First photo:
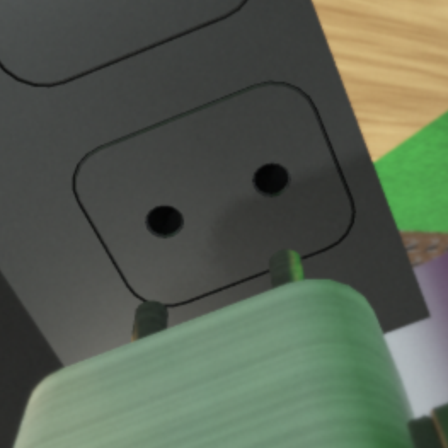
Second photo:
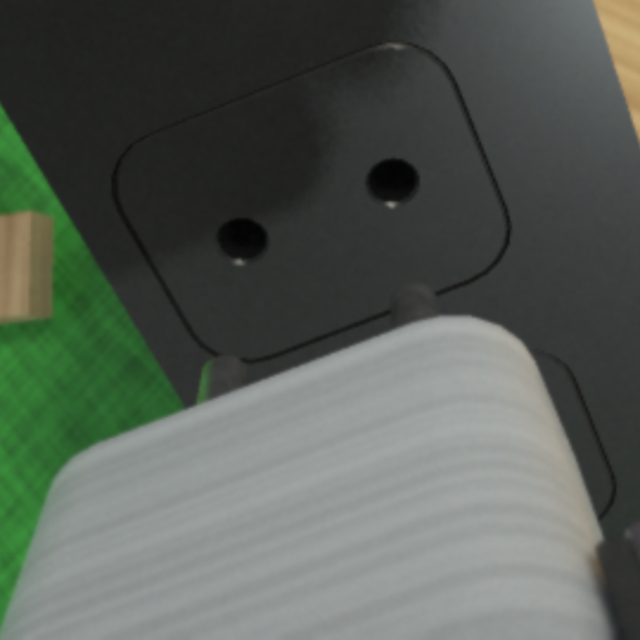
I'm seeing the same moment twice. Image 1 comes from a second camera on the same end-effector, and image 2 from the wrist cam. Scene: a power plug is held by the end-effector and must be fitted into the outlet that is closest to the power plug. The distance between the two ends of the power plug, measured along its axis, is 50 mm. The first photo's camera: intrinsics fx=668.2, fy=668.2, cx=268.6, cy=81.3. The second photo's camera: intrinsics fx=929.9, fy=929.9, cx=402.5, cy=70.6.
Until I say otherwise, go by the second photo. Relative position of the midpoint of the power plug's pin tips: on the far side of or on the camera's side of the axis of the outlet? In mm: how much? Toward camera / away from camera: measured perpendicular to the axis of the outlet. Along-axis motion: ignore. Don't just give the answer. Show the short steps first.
The second photo: leading end at [318, 335], outlet at [317, 212]
The first photo: leading end at [218, 286], outlet at [217, 201]
Let g be the gap along the axis, d the offset away from the second photo's camera, and s the offset to the right in the second photo
s ≈ 0.2 mm
In the second photo it looks 11.4 mm out along the axis: 0.49 g + 0.87 d = 11.4
In the first photo it looks 11.1 mm out along the axis: 0.51 g - 0.86 d - 0.02 s = 11.1
Solving: g = 22.5 mm, d = 0.4 mm
=> 0.4 mm to the far side

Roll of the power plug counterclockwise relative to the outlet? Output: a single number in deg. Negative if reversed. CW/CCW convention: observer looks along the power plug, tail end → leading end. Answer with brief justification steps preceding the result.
Across its leading end, its midline runs from [205, 378] to [433, 291]
Matched to the outlet, that would run from [205, 378] to [433, 291]
So it's rolled about 0°
=> 0

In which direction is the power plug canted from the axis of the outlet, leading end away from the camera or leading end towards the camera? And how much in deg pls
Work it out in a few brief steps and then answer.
If it were straight, the power plug would be seen about 36° from end-on
It's seen about 36° from end-on
Its tail end leans 36 - 36 = 0°
=> 0°
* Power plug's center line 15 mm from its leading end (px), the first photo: [219, 372]
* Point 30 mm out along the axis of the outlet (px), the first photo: [220, 328]
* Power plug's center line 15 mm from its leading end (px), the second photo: [318, 452]
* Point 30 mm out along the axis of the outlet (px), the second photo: [315, 383]
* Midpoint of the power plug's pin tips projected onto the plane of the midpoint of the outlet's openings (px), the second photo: [319, 215]
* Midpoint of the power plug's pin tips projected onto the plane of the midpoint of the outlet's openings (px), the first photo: [216, 198]
